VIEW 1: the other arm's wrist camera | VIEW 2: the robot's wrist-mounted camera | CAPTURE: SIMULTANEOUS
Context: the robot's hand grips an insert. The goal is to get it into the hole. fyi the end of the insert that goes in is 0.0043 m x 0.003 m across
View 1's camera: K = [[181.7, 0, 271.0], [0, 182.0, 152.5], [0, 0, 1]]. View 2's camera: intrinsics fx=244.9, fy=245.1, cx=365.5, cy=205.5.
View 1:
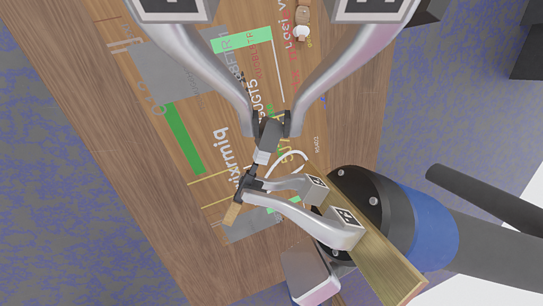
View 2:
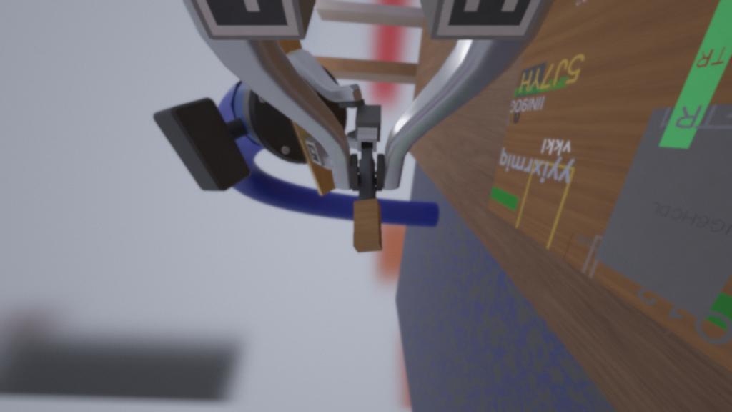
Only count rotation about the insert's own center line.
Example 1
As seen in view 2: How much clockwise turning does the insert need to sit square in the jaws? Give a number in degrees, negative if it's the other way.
13
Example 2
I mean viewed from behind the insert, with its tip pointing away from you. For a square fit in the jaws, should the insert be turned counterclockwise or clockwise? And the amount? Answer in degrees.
Clockwise, 13 degrees
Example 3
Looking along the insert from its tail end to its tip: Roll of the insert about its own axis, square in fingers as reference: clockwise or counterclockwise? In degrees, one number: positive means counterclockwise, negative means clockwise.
13
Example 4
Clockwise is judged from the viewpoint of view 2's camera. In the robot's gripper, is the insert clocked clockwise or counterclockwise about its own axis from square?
Counterclockwise
